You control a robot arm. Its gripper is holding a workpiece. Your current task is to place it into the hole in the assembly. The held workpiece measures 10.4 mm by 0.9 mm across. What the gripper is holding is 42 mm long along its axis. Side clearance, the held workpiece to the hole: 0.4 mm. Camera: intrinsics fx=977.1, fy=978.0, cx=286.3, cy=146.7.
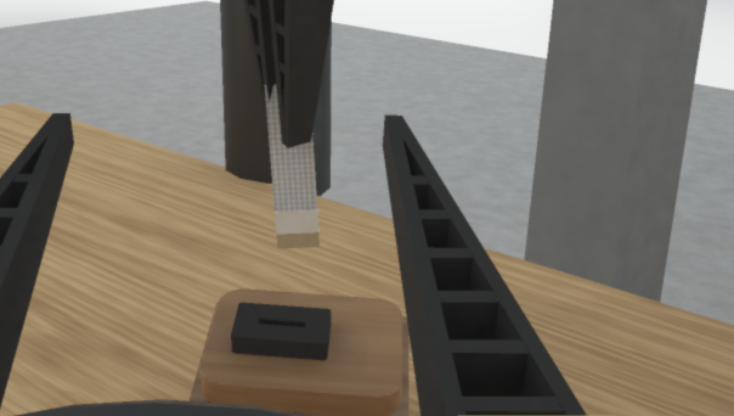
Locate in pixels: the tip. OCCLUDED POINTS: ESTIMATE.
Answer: (298, 247)

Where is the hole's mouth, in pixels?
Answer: (282, 322)

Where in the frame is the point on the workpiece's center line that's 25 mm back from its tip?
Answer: (291, 153)

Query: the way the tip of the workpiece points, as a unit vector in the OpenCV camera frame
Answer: [0.07, 0.93, 0.35]

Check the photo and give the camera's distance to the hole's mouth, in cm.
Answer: 23.8 cm

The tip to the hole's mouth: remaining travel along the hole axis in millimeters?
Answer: 12 mm

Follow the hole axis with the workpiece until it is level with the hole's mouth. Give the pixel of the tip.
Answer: (297, 286)

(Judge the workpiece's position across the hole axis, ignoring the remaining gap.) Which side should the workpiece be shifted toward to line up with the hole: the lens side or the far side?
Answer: the lens side

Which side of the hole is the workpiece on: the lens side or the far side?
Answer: the far side

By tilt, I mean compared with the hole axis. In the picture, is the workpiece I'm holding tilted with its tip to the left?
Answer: No

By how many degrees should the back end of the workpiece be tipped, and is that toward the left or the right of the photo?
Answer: 5°, toward the right.

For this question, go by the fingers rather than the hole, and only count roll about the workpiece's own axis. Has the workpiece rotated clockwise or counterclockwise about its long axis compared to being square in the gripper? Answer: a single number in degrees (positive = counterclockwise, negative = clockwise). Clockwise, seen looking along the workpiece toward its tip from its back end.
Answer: -31

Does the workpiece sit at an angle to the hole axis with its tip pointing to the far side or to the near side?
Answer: near side

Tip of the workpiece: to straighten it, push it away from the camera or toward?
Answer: Away
